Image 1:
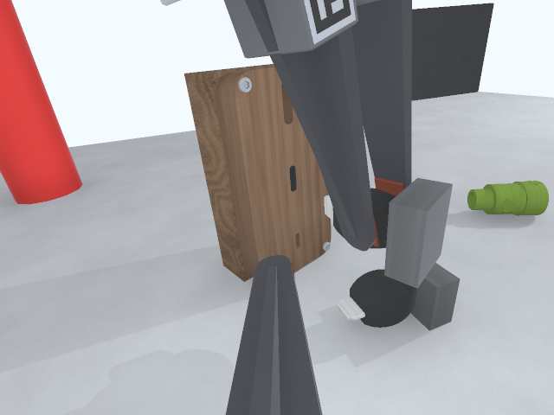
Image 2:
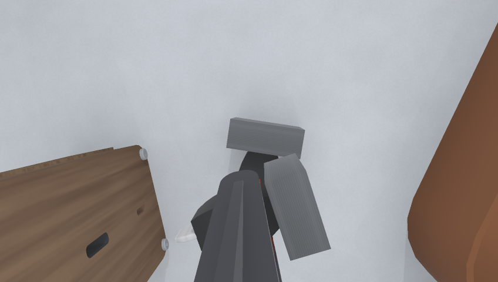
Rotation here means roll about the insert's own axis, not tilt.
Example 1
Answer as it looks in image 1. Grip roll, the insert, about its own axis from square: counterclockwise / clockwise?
clockwise

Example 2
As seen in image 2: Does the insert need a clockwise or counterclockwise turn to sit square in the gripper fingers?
counterclockwise

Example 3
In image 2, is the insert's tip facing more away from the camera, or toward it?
away

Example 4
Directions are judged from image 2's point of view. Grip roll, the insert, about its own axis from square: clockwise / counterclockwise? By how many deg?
clockwise, 16.2°
